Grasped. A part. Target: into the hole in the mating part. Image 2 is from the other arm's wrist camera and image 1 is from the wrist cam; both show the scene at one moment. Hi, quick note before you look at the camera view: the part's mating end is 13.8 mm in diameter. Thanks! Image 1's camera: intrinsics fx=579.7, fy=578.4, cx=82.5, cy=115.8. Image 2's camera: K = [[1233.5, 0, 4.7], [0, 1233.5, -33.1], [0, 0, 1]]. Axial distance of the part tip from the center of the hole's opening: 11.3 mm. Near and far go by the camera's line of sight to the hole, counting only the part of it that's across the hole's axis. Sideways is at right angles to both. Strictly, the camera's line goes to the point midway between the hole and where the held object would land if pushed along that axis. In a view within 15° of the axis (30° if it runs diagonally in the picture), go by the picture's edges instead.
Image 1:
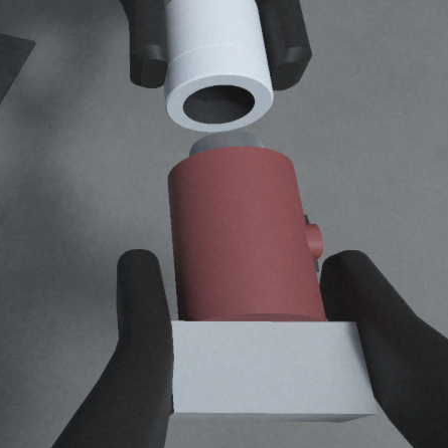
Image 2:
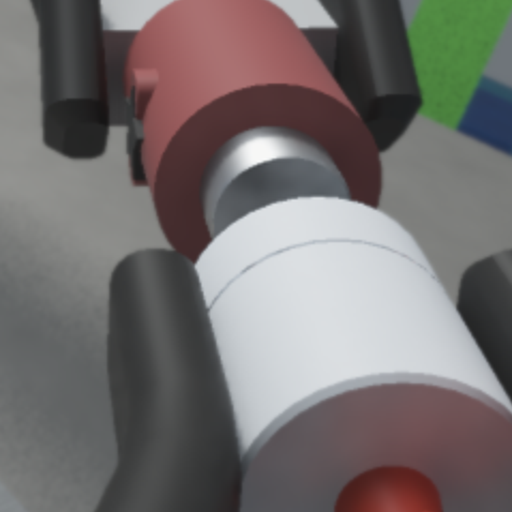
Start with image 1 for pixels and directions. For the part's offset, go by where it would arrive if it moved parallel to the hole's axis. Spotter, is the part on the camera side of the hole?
Yes
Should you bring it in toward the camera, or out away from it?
Out away from it
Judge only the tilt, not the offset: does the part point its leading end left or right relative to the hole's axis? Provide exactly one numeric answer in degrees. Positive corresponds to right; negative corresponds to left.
-1
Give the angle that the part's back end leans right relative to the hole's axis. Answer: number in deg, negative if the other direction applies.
1
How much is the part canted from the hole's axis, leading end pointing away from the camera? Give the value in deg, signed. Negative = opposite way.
-1
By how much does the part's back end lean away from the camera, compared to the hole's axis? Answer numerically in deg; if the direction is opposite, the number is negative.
1
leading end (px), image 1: (225, 148)
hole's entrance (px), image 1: (218, 105)
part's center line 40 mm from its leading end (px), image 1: (257, 374)
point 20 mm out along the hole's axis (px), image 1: (229, 194)
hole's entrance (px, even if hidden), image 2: (306, 305)
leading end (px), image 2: (282, 219)
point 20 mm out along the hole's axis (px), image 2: (261, 191)
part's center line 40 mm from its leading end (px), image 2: (207, 57)
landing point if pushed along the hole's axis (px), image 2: (309, 286)
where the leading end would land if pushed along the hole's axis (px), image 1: (219, 100)
